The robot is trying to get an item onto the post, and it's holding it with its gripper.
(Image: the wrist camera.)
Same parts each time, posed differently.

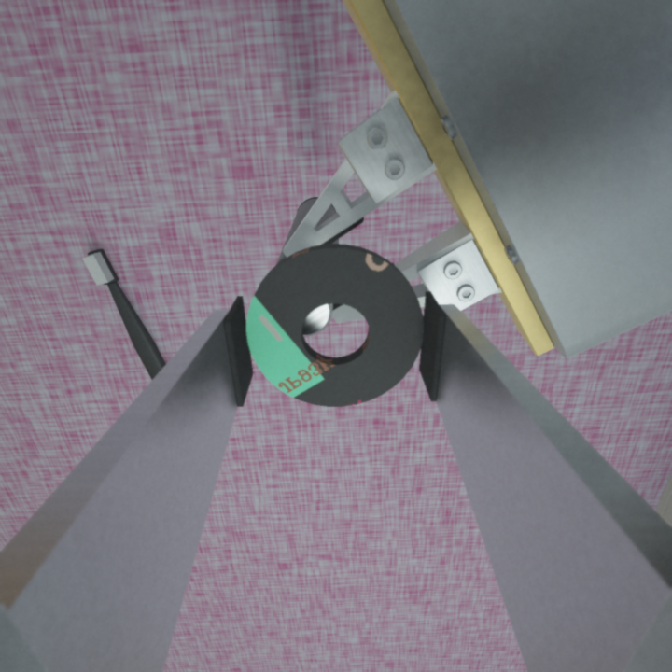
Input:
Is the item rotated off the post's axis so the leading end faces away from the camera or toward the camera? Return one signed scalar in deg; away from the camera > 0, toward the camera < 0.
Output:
-0.3

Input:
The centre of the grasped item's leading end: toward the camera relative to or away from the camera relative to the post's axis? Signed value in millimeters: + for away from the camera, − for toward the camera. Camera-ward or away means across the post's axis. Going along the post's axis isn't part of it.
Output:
0.9

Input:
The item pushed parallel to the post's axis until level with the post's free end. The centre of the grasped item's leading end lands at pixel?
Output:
(335, 316)

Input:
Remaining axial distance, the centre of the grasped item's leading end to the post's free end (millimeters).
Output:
7.0 mm

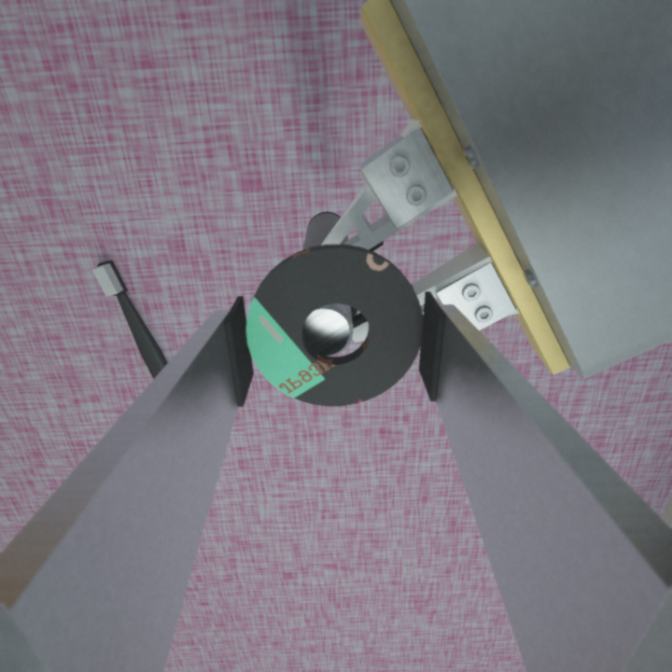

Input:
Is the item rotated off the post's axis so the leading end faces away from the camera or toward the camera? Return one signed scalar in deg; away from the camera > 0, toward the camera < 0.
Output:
-1.5

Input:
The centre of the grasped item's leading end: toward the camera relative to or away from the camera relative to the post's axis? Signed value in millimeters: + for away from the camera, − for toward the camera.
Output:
-4.3

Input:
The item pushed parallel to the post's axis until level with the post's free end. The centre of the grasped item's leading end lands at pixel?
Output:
(335, 318)

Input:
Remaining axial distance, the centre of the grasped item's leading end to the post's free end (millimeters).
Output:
5.8 mm
